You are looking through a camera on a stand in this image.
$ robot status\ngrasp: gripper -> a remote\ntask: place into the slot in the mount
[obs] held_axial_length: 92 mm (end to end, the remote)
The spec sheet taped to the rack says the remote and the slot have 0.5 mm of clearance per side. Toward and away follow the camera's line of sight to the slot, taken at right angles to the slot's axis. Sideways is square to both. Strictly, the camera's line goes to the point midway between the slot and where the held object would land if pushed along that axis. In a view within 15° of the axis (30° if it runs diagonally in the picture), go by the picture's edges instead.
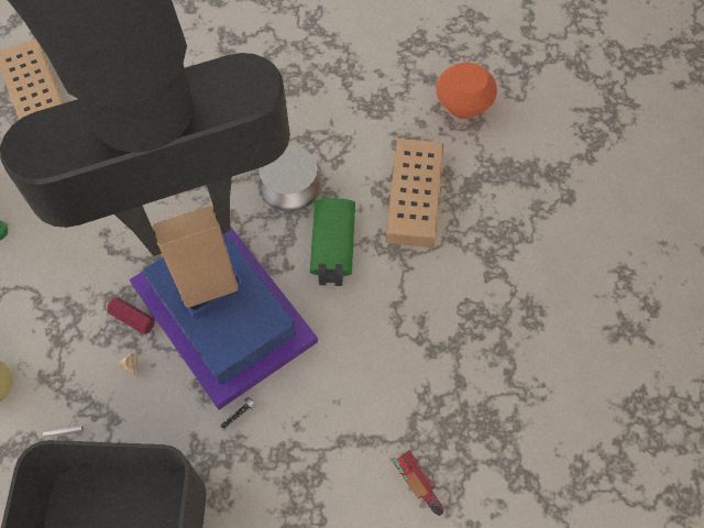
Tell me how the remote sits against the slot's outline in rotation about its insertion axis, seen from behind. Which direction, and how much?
Clockwise, 15.7 degrees

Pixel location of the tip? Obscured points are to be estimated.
[209, 289]

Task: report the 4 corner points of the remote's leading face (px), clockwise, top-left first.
[181, 289], [231, 272], [238, 290], [187, 307]

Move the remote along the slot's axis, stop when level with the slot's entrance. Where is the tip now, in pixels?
[211, 295]

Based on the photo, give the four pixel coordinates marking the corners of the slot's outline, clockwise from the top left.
[180, 293], [227, 264], [241, 281], [194, 312]

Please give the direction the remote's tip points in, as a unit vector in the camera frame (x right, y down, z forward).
[0.01, 0.46, 0.89]

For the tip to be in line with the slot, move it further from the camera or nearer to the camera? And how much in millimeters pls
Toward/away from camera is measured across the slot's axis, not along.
Further, 6 mm

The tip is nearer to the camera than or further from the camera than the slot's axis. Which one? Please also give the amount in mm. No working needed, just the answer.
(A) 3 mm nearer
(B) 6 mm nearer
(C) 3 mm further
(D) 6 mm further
B

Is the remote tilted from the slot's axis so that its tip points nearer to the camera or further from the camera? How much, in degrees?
0.0°

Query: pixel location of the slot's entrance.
[211, 287]
